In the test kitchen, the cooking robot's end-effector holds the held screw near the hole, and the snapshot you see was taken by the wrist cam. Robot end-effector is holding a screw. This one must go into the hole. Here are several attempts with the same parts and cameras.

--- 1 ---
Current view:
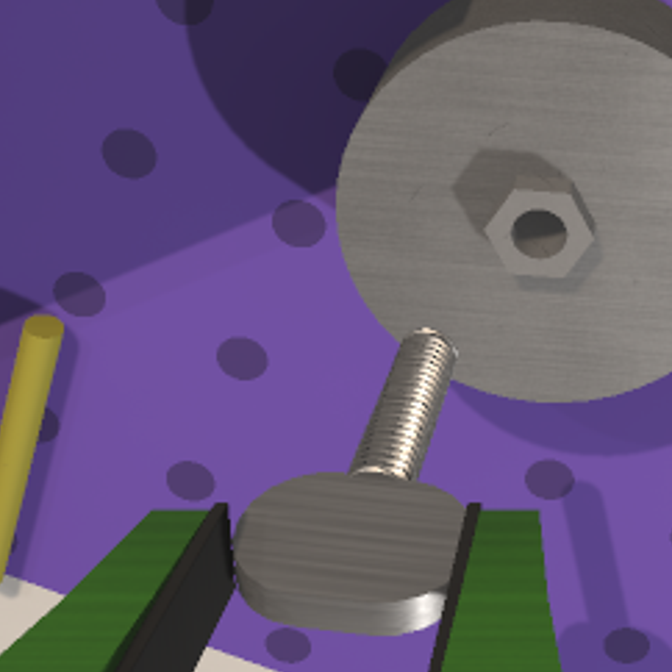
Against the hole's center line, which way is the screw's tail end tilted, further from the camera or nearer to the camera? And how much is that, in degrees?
further, 3°
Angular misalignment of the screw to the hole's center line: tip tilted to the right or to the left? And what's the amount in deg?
right, 3°
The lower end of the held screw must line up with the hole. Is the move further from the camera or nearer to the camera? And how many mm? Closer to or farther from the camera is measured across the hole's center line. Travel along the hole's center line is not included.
nearer, 4.1 mm

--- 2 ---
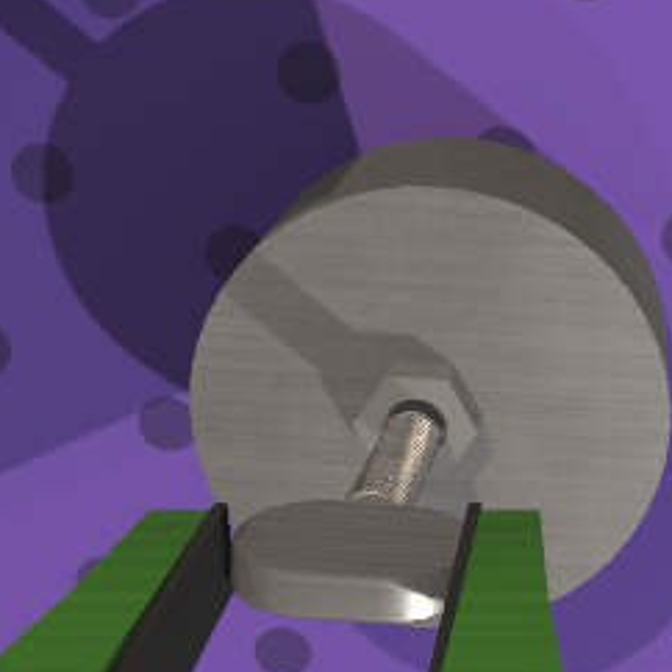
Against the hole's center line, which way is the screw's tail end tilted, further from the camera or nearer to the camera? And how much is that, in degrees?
nearer, 8°
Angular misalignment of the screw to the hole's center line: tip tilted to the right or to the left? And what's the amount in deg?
right, 3°
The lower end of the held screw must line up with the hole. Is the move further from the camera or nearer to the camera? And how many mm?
nearer, 0.2 mm

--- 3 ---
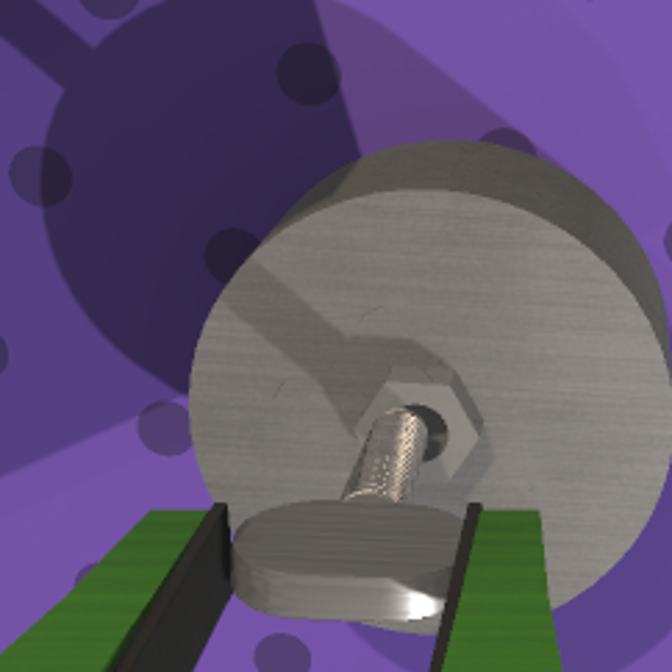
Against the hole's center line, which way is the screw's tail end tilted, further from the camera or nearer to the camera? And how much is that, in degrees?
nearer, 8°
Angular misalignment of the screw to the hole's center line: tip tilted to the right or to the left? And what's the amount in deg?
0°
